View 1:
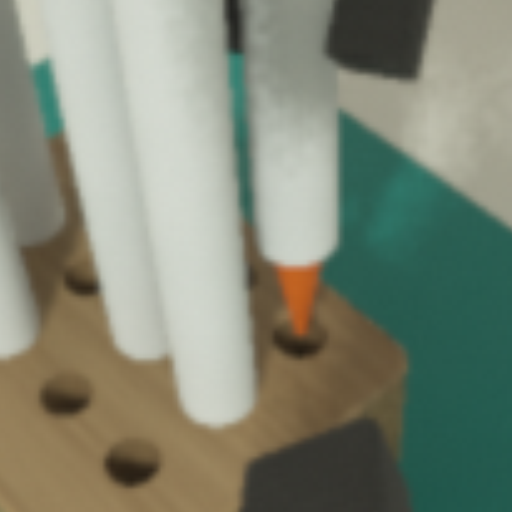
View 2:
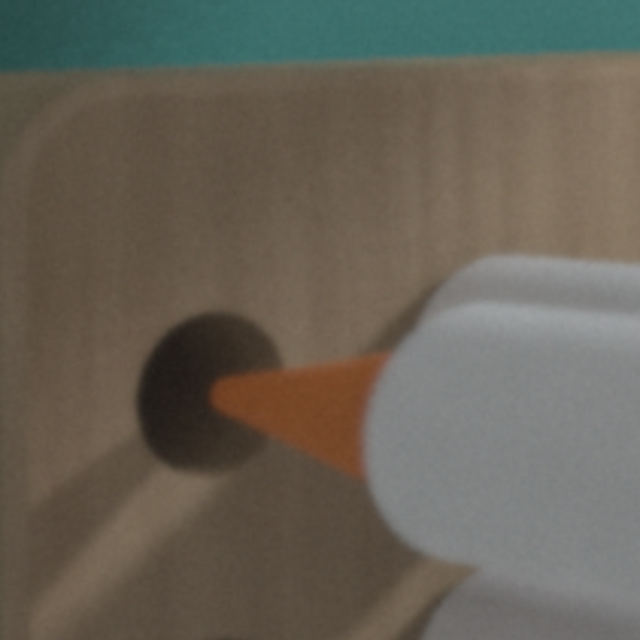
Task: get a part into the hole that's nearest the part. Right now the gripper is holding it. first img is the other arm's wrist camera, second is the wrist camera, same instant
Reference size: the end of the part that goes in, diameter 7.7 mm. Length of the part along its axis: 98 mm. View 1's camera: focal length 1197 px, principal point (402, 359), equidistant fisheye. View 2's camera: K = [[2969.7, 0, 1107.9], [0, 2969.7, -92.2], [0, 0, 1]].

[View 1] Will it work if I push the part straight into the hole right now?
Yes. It's lined up and straight, so push it straight in.
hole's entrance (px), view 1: (300, 336)
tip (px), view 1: (301, 331)
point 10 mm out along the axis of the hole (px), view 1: (298, 294)
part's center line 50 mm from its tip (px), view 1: (291, 72)
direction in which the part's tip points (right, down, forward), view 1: [-0.04, 0.59, 0.81]
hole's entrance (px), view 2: (212, 394)
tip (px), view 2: (225, 394)
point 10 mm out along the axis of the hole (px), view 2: (321, 410)
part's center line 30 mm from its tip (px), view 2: (596, 449)
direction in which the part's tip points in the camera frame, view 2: [-0.72, 0.04, 0.69]
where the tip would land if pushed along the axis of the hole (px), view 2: (210, 392)
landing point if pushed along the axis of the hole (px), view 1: (301, 336)

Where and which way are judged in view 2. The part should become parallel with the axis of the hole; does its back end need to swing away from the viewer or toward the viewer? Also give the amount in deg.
0°
